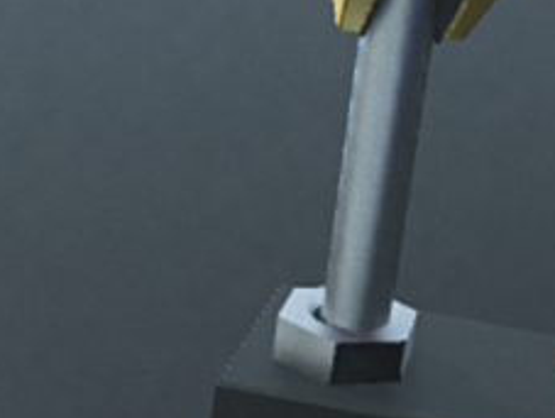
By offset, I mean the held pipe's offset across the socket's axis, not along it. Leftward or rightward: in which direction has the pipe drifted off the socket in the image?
Rightward
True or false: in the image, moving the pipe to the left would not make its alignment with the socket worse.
True
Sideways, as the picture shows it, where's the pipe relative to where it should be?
Too far right
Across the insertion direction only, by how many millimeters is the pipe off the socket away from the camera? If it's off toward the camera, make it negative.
-3.4 mm
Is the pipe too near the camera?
Yes
